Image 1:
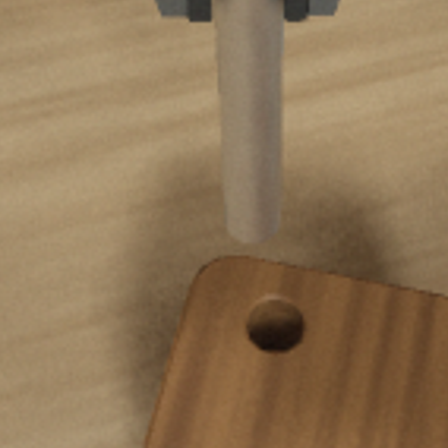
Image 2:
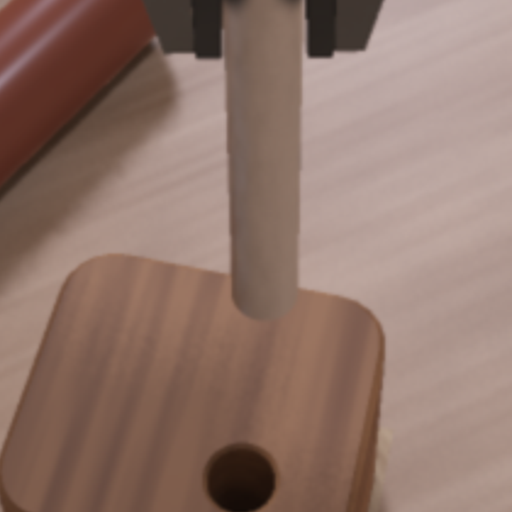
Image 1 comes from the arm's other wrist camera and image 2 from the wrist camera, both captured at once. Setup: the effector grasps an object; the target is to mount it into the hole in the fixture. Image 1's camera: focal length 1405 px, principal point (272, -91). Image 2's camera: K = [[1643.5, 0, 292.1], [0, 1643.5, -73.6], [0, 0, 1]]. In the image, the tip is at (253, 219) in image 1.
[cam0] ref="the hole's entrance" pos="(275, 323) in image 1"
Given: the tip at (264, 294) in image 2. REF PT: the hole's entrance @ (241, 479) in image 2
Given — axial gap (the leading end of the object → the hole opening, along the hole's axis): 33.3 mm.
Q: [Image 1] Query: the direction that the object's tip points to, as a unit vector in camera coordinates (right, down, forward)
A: [0.00, 0.67, 0.74]

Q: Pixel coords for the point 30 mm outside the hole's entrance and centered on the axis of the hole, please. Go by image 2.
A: (236, 346)

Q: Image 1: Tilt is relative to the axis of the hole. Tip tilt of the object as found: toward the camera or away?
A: As found, the tip is tilted 2° away from the camera.

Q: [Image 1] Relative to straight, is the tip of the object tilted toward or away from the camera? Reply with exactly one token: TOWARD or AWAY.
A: AWAY

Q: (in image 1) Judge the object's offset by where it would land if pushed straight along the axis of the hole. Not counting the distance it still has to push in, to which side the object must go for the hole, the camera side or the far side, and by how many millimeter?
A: To the far side, 4 mm.

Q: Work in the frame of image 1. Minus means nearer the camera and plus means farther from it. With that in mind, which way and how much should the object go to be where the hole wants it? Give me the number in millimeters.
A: +4 mm

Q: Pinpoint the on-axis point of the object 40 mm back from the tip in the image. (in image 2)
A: (263, 29)

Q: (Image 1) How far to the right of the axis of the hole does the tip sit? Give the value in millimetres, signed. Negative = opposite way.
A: -3

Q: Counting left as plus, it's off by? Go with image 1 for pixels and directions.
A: 3 mm

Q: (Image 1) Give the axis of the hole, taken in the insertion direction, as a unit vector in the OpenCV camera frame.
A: [0.00, 0.70, 0.71]

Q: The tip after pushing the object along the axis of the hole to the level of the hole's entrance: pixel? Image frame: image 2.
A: (266, 445)

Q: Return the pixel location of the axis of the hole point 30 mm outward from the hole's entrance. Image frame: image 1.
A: (276, 205)

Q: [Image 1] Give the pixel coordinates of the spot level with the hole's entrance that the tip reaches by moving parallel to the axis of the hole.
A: (254, 351)
